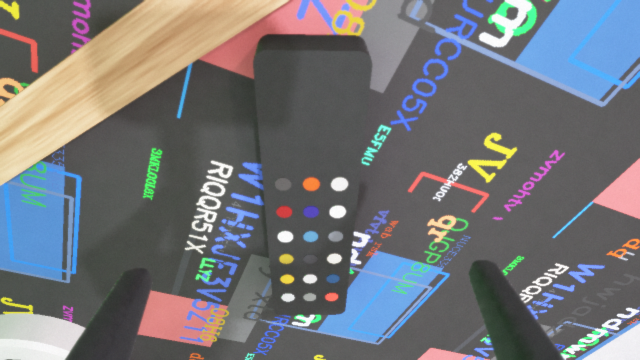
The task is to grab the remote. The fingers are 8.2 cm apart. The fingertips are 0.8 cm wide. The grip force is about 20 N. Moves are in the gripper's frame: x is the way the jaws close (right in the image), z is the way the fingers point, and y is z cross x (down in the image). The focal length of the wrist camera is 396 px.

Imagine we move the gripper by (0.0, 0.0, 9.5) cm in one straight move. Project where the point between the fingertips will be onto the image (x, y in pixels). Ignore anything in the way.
(308, 100)

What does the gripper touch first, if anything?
The table
